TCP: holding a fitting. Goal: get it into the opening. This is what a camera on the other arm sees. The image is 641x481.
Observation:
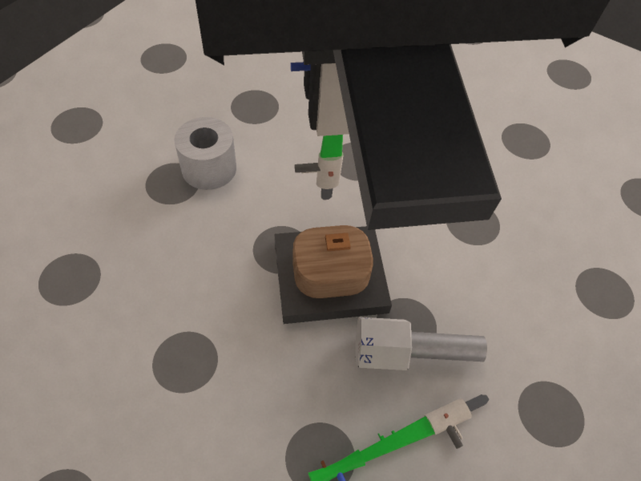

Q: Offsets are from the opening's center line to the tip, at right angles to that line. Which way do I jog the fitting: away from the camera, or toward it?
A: away
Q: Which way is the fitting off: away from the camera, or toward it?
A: toward
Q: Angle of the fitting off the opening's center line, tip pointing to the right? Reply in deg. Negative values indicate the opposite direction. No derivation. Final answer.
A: -0.9
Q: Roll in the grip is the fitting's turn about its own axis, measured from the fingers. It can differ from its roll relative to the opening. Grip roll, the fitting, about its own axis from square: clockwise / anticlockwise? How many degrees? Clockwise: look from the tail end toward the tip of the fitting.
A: Hard to tell from this view: somewhere between 20.0 degrees clockwise and 11.0 degrees anticlockwise. I'd look again from closer, or from another side.
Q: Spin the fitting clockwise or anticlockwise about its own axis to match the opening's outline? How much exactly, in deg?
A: Unclear from this view: probably between 9.0 degrees clockwise and 22.0 degrees anticlockwise. I'd look again from closer, or from another side.
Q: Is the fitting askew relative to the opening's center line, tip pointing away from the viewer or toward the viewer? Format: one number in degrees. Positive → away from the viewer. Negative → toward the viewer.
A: 4.3
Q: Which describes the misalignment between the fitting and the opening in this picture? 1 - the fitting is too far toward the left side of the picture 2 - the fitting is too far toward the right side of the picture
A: 1
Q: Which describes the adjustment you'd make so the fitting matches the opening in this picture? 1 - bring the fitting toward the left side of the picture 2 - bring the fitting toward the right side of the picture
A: 2
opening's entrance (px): (337, 240)
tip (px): (325, 199)
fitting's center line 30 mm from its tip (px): (332, 142)
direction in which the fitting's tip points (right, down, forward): [-0.05, 0.48, 0.87]
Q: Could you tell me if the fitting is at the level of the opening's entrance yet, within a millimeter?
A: no
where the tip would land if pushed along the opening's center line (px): (321, 246)
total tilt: 4.4 degrees
